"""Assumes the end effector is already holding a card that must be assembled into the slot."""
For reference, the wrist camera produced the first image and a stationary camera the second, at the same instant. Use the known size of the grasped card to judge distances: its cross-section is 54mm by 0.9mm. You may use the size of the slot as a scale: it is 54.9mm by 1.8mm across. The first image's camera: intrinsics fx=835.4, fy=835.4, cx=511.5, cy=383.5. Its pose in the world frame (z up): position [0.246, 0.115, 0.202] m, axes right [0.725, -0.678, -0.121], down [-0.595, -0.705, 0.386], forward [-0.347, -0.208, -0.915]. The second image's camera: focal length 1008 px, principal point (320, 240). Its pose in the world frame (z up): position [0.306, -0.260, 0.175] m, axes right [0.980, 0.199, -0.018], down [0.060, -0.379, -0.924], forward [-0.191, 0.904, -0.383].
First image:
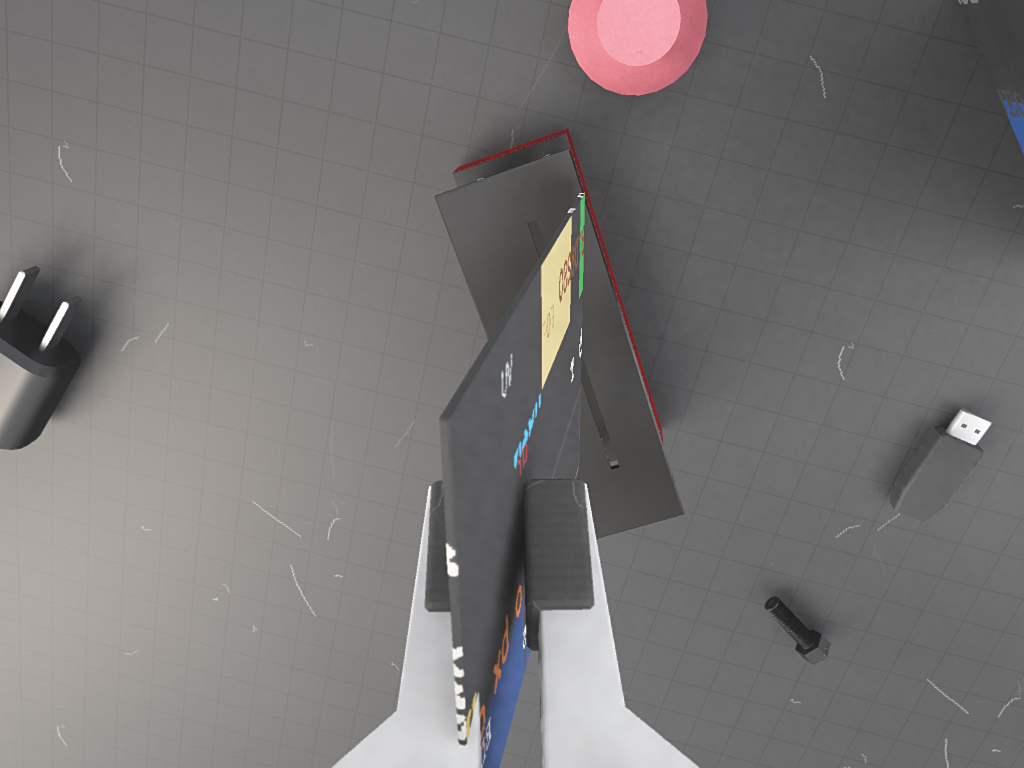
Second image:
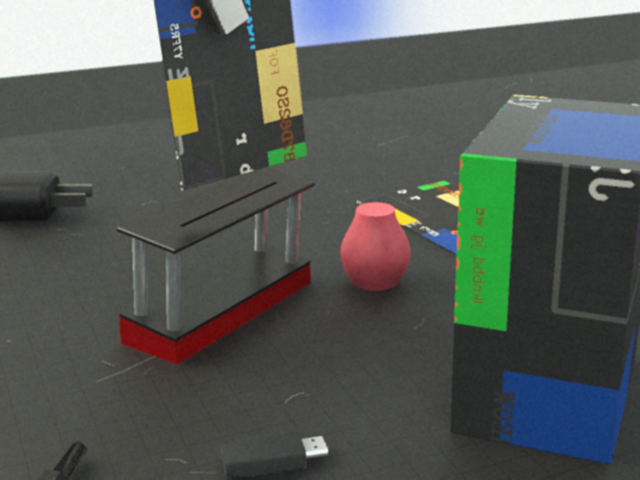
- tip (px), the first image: (579, 339)
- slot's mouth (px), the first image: (575, 351)
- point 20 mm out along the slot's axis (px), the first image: (579, 388)
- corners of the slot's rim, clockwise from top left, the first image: (528, 225), (537, 222), (618, 465), (610, 467)
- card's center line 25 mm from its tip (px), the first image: (558, 397)
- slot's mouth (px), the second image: (231, 203)
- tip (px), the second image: (246, 172)
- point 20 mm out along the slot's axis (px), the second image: (232, 152)
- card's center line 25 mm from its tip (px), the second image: (238, 105)
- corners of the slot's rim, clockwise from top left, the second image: (180, 225), (274, 182), (277, 183), (184, 226)
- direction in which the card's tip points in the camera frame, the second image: [0.10, 0.94, 0.34]
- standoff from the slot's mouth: 11.0 mm
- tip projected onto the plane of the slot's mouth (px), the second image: (245, 200)
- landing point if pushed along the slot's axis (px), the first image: (577, 322)

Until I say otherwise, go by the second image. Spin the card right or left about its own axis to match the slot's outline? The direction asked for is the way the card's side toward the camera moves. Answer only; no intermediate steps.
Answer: right

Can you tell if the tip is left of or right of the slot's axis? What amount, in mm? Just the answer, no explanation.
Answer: 5.3 mm right

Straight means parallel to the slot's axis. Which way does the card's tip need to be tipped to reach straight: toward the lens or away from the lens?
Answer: Away from the lens, by 6°.

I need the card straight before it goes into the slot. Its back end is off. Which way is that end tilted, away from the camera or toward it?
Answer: Away from the camera.

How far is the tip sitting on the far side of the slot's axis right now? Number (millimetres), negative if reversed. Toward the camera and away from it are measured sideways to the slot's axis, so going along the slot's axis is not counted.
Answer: 3.2

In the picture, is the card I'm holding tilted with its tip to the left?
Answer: No

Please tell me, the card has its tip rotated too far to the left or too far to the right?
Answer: Too far to the right.

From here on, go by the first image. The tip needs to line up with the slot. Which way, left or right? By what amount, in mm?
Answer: 1.0 mm left

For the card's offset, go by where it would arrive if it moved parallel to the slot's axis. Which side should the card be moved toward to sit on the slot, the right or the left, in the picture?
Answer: left

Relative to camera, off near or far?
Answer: Near

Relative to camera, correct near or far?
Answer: Far

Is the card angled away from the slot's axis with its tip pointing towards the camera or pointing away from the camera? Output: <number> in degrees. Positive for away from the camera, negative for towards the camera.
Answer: -2
